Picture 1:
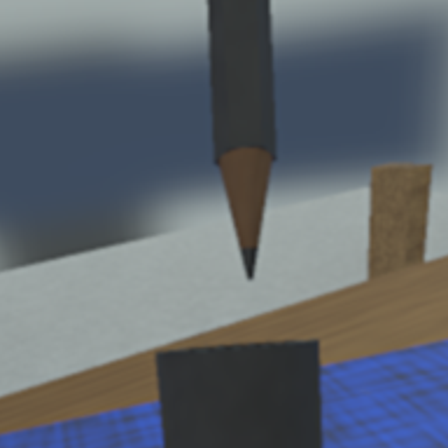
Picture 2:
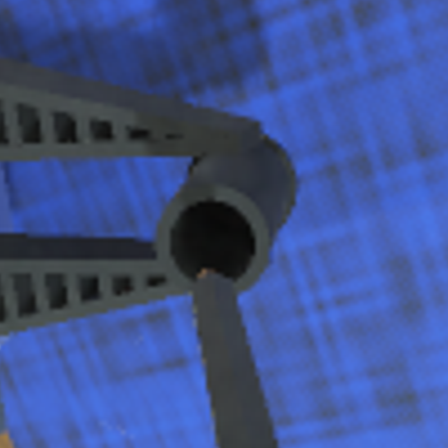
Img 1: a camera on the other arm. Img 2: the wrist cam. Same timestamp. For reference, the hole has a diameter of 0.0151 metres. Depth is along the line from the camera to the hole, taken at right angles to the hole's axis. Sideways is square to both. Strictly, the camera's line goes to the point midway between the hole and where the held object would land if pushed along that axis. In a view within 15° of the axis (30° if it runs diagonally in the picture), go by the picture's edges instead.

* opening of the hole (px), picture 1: (236, 345)
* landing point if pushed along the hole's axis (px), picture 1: (253, 344)
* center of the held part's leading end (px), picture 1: (250, 279)
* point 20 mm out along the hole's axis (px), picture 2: (195, 276)
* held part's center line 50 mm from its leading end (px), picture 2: (230, 376)
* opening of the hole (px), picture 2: (212, 244)
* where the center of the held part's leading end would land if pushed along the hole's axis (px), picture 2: (212, 256)
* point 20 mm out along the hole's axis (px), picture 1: (225, 170)
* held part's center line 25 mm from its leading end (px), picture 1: (241, 68)
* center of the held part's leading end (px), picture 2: (206, 268)
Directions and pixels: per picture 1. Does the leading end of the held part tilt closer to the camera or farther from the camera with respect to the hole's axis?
closer
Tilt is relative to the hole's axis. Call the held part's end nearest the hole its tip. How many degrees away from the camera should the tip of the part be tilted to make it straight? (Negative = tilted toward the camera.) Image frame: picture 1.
11°
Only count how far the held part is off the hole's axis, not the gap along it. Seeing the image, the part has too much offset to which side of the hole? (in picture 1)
The right
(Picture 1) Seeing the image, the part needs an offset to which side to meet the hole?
The left
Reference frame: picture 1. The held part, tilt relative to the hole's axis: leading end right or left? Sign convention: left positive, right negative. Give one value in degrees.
1
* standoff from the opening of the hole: 8 mm
